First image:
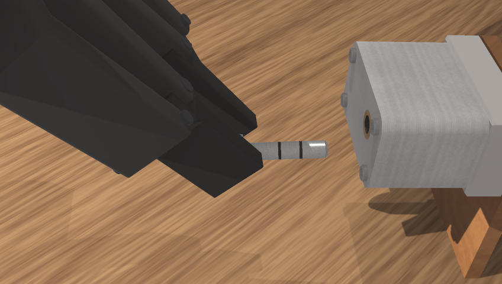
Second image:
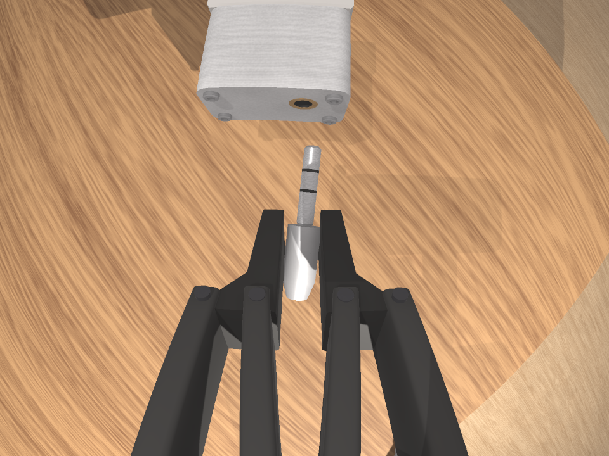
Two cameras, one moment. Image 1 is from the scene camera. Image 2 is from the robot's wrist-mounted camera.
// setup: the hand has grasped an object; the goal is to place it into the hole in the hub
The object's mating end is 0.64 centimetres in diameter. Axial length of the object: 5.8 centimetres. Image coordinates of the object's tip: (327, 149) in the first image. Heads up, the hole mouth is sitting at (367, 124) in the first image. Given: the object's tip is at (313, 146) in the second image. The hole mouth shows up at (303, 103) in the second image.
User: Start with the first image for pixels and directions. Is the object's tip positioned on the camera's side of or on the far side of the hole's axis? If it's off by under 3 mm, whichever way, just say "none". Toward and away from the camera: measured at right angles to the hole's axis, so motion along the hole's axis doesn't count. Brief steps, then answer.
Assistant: The first image: leading end at (327, 149), hole at (367, 124)
The second image: leading end at (313, 146), hole at (303, 103)
Let g be the gap along the axis, d the offset away from the first image's camera, and s the offset downward in the first image
s ≈ 8.8 mm
In the first image it looks 13.8 mm out along the axis: 0.97 g + 0.26 d - 0.01 s = 13.8
In the second image it looks 4.6 mm across the axis (right is positive): -0.74 d + 0.67 s = 4.6
Solving: g = 13.8 mm, d = 1.8 mm
Final answer: none

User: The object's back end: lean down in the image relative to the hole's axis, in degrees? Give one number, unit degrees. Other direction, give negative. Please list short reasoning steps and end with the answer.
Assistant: Leading end at (327, 149)
20 mm back along its center line: (271, 150)
If it were straight, that would be at (271, 148)
The difference has a component of 2.0 px down in the image
At about 2.81 px/mm, that's 2.0 / 2.81 = 0.7 mm
Its back end leans asin(0.7 / 20) = 2° that way, so its leading end points up in the image
Final answer: 2

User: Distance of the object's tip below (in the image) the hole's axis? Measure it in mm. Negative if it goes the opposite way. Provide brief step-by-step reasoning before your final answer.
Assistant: Leading end at (327, 149), hole at (367, 124)
Gap along the axis ≈ 13.9 mm
Pushed straight in, it lands at (365, 149)
Its miss has a component of 24.7 px down in the image
Scale that way ≈ 2.81 px/mm
Offset = 24.7 / 2.81 = 8.8 mm
Final answer: 8.8

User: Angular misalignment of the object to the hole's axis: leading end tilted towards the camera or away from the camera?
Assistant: towards
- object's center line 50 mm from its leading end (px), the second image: (298, 277)
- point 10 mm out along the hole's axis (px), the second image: (301, 129)
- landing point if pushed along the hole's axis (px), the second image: (314, 112)
